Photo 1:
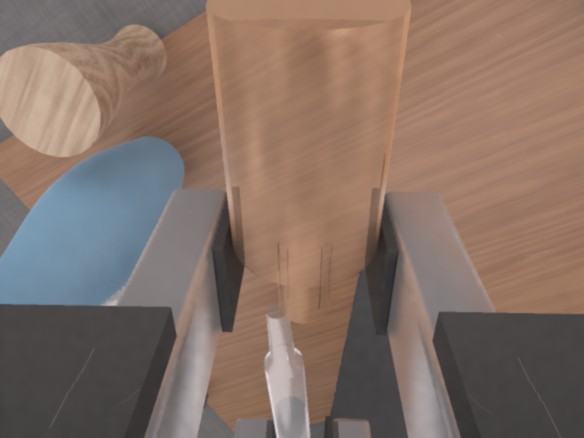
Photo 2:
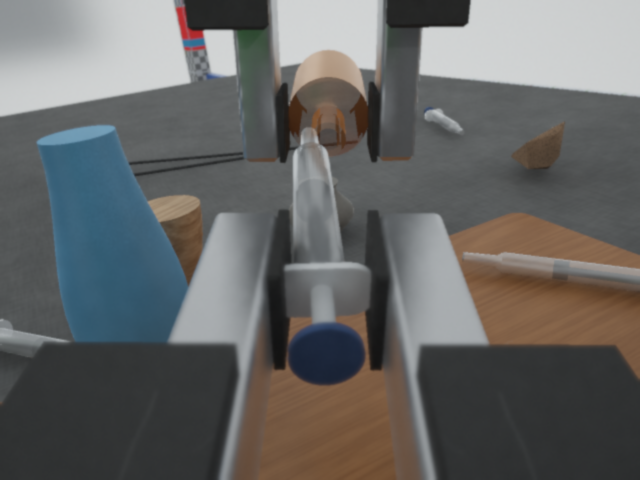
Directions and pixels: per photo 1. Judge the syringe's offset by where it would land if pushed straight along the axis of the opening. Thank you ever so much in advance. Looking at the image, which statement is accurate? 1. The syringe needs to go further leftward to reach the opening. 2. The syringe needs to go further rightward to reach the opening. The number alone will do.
2
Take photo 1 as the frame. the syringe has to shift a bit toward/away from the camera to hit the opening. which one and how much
away, 1.4 mm
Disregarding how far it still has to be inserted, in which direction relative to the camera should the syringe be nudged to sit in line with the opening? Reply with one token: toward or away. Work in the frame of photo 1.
away
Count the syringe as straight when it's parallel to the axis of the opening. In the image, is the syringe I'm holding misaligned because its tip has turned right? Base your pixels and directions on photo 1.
No
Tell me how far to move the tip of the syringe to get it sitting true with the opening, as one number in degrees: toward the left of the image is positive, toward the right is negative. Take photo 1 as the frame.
-4°
